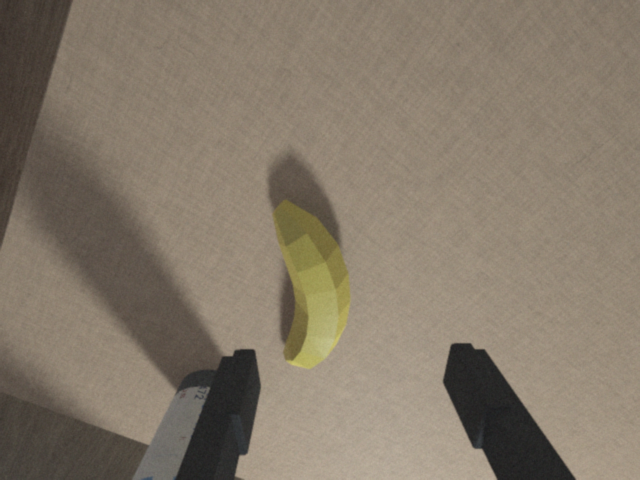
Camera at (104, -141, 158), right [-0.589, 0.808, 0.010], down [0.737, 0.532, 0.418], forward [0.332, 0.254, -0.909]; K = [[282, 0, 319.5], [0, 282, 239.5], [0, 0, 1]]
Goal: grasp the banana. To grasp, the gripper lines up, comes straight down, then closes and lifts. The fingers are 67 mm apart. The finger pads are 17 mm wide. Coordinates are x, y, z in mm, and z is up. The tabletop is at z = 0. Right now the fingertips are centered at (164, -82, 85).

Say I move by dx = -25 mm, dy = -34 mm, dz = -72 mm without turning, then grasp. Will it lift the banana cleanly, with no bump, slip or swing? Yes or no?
No

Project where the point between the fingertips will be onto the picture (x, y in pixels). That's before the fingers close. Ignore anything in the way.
(315, 199)

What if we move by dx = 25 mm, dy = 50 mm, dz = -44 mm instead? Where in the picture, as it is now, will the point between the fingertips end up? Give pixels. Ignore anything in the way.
(384, 364)

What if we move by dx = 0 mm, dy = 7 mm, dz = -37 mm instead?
(354, 309)
